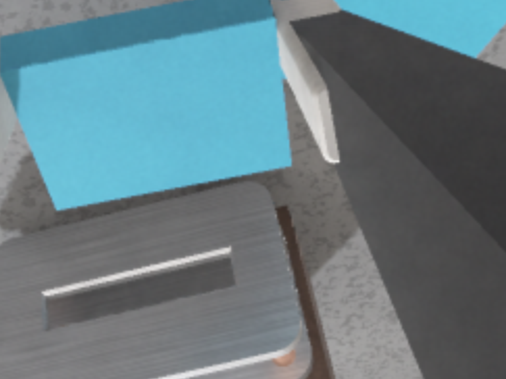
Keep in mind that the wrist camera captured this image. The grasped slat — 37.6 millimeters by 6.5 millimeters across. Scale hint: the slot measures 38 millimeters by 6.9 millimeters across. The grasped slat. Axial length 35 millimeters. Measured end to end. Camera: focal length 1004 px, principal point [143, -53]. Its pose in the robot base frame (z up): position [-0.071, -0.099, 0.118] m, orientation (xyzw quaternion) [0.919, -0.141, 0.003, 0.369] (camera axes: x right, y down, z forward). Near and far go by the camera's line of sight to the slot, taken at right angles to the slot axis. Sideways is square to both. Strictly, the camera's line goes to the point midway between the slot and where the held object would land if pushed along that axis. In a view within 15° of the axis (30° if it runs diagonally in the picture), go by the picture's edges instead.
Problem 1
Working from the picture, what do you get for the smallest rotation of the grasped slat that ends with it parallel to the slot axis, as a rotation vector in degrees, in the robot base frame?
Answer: [0, 0, 5]
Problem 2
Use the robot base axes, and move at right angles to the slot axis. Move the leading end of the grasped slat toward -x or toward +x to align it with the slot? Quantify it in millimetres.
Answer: -x, 17.0 mm
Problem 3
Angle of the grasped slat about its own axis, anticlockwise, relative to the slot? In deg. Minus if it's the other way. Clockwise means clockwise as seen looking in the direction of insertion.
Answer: 0
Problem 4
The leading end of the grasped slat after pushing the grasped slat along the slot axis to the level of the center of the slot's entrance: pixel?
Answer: [227, 297]
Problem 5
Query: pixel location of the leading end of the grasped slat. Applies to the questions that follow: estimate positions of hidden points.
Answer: [171, 171]
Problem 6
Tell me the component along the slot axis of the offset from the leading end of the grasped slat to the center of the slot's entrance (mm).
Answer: 44.6 mm
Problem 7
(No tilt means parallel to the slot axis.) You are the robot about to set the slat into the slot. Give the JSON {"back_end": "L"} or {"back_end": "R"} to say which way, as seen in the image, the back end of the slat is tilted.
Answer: {"back_end": "R"}
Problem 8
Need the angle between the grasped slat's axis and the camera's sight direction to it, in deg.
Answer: 34 degrees
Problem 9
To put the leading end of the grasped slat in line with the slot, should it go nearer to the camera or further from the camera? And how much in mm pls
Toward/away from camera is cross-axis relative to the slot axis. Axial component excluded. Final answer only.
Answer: further, 10.8 mm
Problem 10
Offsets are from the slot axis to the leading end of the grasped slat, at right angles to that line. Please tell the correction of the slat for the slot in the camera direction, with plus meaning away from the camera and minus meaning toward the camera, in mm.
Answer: +10.8 mm
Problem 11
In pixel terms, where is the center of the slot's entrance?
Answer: [137, 288]
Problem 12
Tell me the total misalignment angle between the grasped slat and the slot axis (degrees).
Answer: 5 degrees
